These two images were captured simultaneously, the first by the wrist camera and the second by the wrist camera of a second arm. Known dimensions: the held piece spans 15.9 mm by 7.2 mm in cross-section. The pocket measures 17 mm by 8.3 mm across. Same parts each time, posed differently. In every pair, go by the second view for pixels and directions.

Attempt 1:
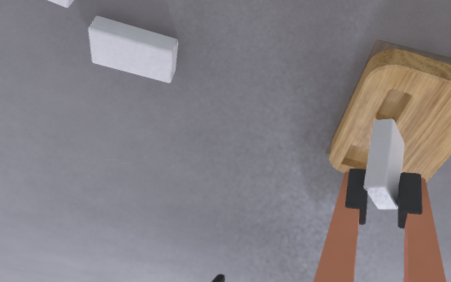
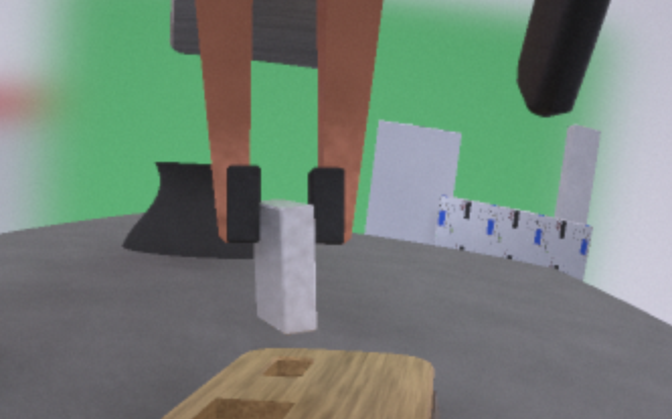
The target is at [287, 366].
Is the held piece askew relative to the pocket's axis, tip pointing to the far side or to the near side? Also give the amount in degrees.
Far side, 6°
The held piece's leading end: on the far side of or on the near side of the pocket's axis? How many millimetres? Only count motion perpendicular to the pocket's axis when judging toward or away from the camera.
Near side, 1.8 mm
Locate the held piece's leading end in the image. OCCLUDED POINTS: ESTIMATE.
[285, 323]
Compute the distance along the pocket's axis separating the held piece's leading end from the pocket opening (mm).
9.7 mm

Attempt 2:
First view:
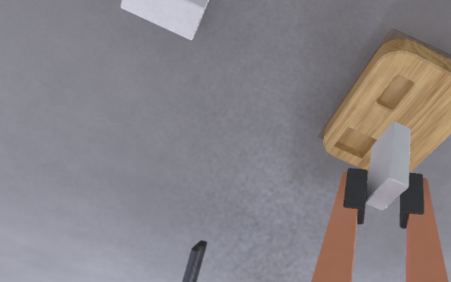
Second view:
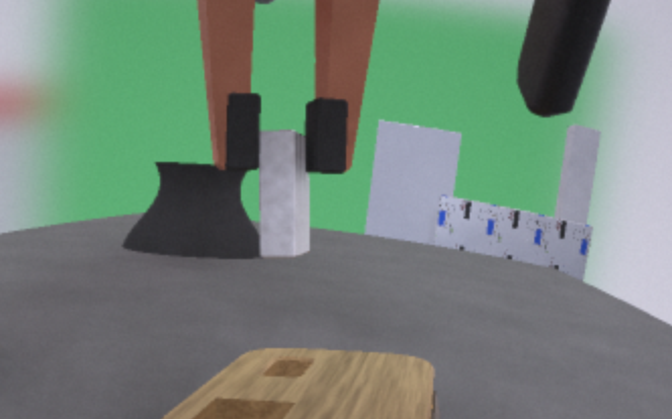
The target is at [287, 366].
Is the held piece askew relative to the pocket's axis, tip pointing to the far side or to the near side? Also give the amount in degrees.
0°
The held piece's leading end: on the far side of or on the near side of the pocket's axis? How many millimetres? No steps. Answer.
Near side, 0.5 mm
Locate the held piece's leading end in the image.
[286, 254]
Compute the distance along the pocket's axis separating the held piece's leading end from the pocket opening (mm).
24.1 mm

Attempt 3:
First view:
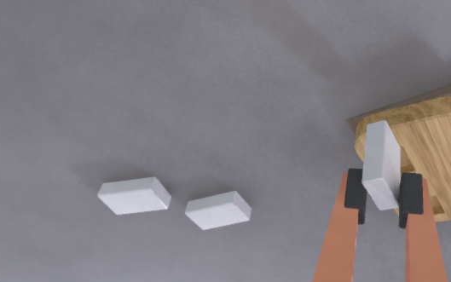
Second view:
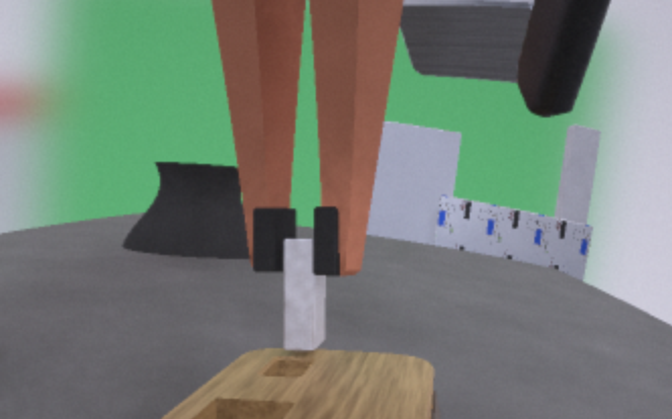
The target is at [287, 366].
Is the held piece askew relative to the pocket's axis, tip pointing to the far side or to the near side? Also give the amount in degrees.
Near side, 2°
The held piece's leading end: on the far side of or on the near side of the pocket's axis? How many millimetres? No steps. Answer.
Far side, 16.1 mm
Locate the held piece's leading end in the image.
[304, 345]
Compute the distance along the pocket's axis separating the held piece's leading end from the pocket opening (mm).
1.1 mm

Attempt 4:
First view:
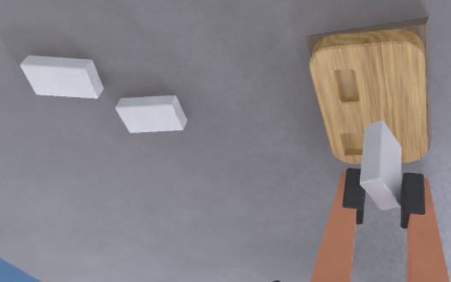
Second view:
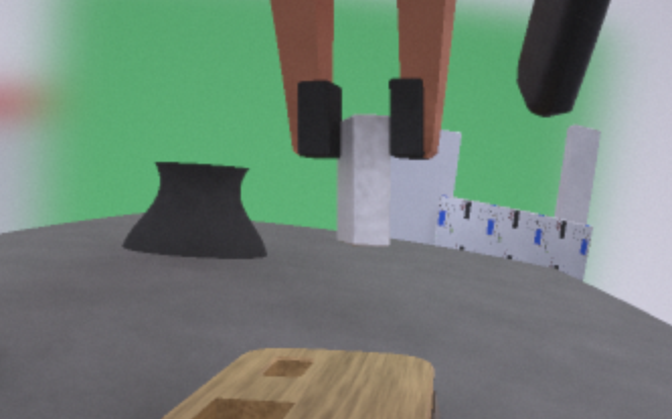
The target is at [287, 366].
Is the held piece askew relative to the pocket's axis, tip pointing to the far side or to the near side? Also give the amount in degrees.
0°
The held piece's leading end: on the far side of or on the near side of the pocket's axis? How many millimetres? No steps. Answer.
Near side, 4.4 mm
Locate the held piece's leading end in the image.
[362, 243]
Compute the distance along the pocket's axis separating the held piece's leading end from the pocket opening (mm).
26.9 mm

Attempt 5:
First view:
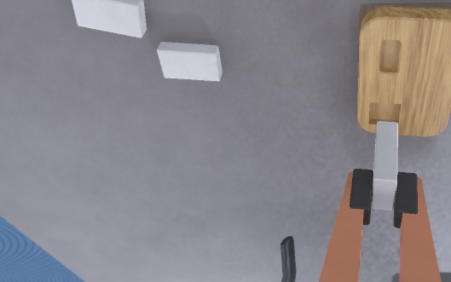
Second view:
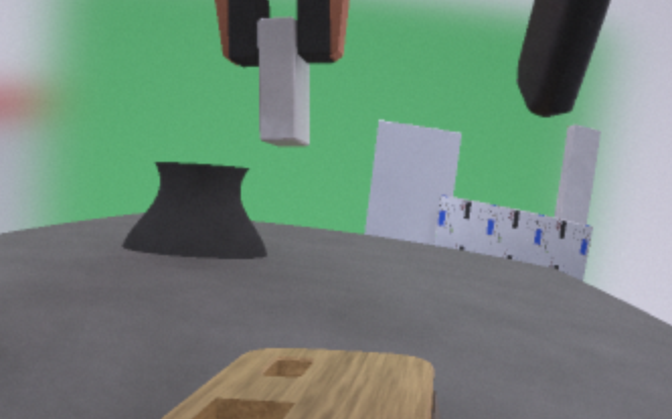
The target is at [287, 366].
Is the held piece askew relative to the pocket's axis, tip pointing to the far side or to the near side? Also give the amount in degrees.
0°
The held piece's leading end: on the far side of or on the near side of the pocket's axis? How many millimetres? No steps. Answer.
0.0 mm
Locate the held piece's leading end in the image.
[285, 143]
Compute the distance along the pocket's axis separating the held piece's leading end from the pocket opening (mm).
47.5 mm

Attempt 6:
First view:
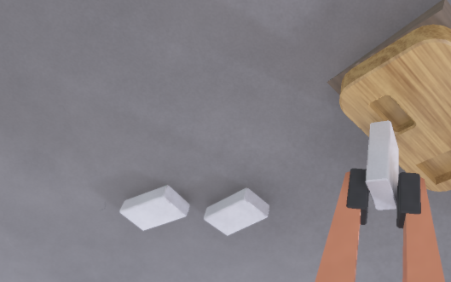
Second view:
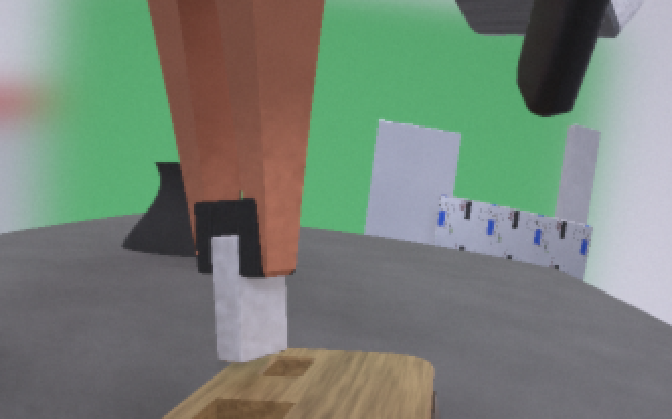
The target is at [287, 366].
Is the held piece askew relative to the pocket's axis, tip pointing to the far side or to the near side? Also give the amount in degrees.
0°
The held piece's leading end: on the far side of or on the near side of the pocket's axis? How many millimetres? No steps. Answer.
Near side, 2.8 mm
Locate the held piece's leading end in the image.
[253, 355]
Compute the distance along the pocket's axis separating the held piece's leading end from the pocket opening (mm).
3.1 mm
